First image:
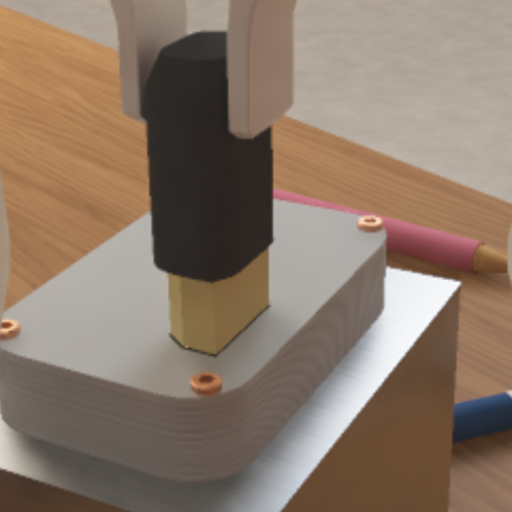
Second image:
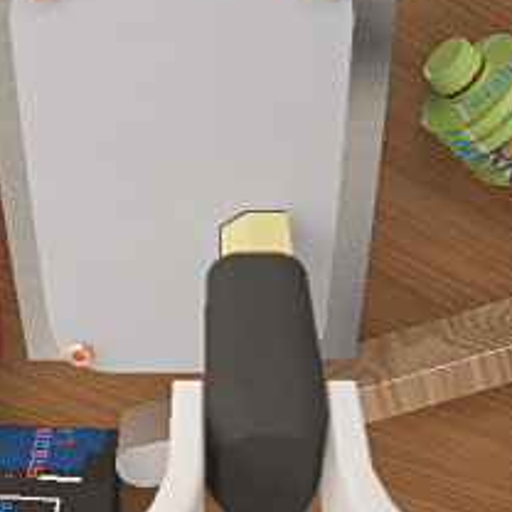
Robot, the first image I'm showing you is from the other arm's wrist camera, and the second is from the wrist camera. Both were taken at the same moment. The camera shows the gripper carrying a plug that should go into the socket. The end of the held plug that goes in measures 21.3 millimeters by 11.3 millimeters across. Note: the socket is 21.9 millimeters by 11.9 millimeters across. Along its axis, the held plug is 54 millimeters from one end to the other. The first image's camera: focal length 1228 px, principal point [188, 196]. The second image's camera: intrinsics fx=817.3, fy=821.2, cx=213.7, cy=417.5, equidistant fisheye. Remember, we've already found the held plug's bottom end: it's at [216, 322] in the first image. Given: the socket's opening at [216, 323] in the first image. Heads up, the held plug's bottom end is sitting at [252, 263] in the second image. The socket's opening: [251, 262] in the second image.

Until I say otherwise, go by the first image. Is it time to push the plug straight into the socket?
Yes. It's lined up and straight, so slide it straight in.
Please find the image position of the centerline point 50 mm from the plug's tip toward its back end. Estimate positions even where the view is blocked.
[208, 65]
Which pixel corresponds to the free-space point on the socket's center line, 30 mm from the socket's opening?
[211, 174]
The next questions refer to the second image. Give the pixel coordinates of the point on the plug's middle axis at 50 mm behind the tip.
[265, 462]
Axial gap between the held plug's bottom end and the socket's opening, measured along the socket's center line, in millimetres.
0 mm
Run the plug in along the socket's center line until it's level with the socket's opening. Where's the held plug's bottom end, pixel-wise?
[252, 262]
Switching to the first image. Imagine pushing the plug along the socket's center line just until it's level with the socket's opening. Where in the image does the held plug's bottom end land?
[216, 323]
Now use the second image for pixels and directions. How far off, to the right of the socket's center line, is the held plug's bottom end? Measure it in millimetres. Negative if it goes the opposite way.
0
